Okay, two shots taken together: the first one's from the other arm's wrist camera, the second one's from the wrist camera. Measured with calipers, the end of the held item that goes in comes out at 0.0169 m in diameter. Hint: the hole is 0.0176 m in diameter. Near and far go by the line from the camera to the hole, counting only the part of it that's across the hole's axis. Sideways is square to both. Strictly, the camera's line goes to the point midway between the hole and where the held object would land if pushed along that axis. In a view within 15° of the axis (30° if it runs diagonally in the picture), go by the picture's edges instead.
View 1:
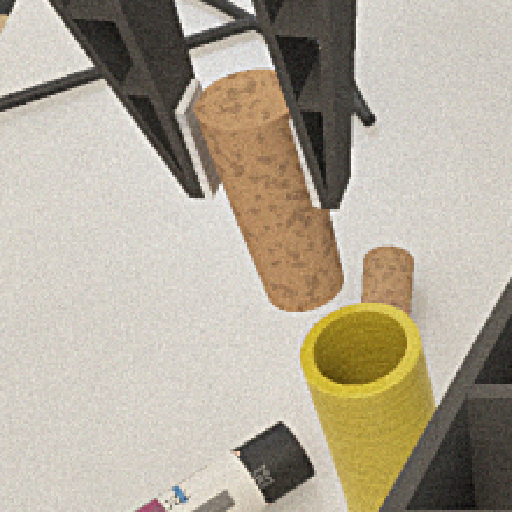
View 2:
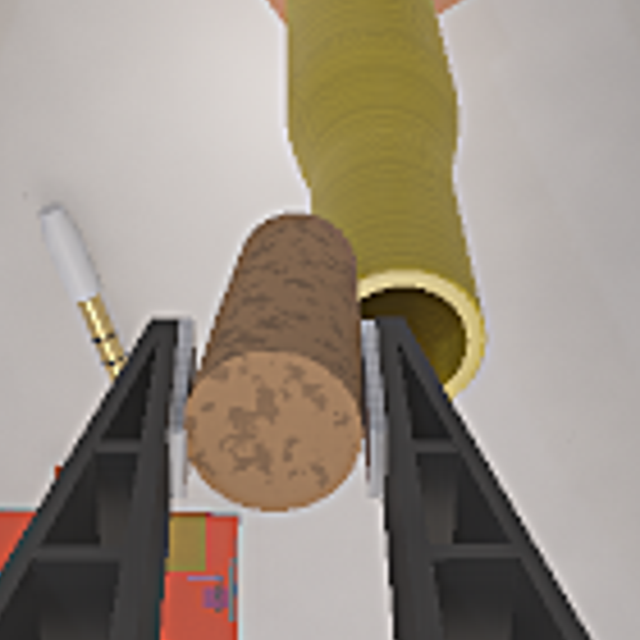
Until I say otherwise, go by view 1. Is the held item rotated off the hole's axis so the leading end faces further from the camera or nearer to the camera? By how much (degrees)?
7.4° nearer
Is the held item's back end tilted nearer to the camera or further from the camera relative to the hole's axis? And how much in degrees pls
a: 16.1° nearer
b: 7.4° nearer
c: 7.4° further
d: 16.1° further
c
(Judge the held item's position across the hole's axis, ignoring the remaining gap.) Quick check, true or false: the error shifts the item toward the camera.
False
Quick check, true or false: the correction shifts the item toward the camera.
True
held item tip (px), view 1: [305, 285]
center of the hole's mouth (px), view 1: [360, 347]
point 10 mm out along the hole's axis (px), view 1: [351, 315]
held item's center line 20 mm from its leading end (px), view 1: [281, 207]
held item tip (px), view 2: [297, 268]
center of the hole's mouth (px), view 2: [400, 344]
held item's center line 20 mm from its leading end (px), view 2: [288, 331]
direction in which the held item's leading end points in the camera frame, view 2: [0.02, -0.42, 0.91]
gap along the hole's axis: 2 mm
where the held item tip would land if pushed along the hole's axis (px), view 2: [297, 261]
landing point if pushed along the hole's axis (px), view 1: [307, 291]
